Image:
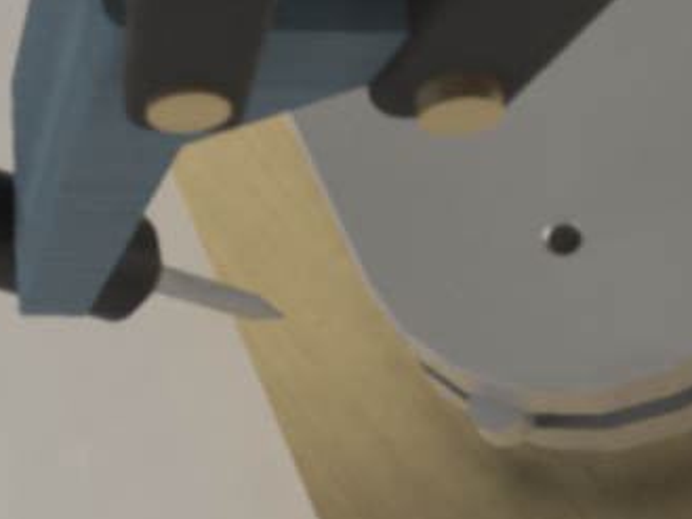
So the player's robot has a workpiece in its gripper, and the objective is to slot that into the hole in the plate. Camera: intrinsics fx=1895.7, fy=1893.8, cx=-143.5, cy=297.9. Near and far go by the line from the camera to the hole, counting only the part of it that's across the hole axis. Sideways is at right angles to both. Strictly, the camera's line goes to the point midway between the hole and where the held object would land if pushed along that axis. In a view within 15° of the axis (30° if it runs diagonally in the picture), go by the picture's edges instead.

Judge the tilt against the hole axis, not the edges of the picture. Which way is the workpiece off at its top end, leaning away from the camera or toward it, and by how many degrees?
Away from the camera, 12.6°

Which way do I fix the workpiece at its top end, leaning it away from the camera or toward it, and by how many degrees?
Toward the camera, 12.6°

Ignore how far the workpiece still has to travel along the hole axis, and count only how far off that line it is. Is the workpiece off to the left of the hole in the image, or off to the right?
It's off to the left.
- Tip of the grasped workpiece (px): x=283, y=316
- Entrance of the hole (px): x=563, y=237
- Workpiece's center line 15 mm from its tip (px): x=149, y=275
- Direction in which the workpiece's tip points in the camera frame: [0.84, 0.23, 0.49]
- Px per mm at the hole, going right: 12.1
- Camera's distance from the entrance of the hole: 17.6 cm
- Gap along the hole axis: 11 mm
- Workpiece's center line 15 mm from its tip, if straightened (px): x=231, y=251
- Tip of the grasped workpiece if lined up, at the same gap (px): x=543, y=187
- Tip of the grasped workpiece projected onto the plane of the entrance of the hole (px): x=317, y=358
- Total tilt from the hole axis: 30.3°
